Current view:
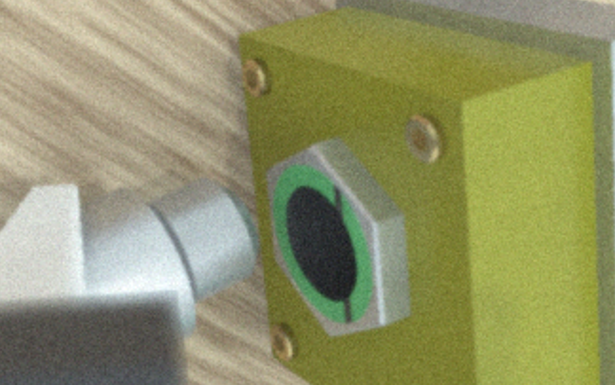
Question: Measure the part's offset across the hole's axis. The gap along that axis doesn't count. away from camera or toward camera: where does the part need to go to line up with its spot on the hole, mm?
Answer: toward camera, 10.1 mm

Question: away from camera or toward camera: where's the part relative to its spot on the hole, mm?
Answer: away from camera, 10.1 mm

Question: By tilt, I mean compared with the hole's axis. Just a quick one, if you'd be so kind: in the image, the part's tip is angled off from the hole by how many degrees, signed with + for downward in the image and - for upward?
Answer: -6°

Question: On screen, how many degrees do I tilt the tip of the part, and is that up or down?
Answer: 6°, down

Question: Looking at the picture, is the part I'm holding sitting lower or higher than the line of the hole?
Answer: higher

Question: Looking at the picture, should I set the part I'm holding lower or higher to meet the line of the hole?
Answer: lower

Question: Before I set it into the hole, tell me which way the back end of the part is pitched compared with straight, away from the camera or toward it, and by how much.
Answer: Away from the camera by 4°
